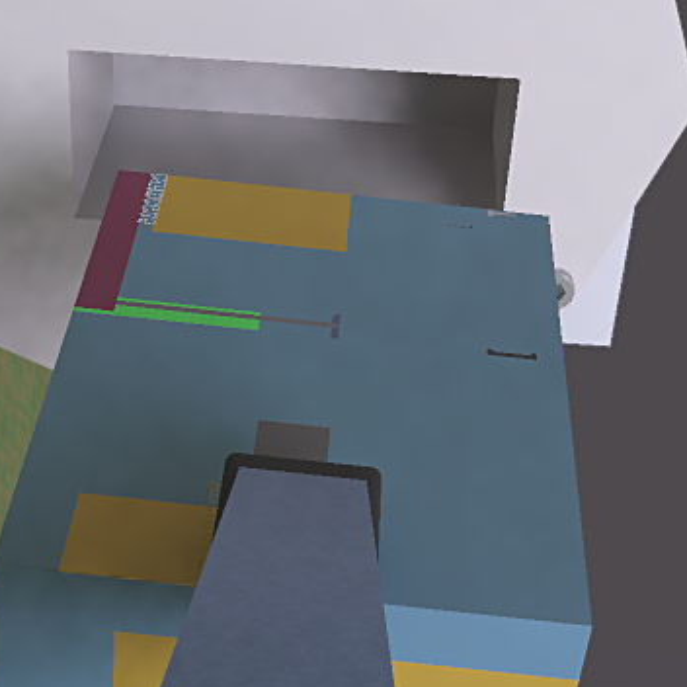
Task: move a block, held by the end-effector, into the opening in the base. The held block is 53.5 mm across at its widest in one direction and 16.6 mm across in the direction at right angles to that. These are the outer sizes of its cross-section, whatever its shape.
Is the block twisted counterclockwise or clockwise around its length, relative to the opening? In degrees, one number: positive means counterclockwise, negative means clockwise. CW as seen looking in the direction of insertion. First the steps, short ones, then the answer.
Across its tip, its midline runs from (117, 231) to (537, 276)
Matched to the opening, that would run from (117, 239) to (538, 268)
So it's rolled about 2° clockwise
Final answer: -2
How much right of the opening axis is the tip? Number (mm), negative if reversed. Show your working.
Tip at (327, 254), opening at (289, 151)
Gap along the axis ≈ 30.4 mm
Pushed straight in, it lands at (337, 154)
Its miss has a component of 48.2 px right
Scale that way ≈ 7.16 px/mm
Offset = 48.2 / 7.16 = 6.7 mm
Final answer: 6.7
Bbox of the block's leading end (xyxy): [115, 169, 548, 334]
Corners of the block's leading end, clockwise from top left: (118, 169), (548, 215), (526, 334), (115, 291)
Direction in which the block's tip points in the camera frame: [0.07, -0.65, 0.76]
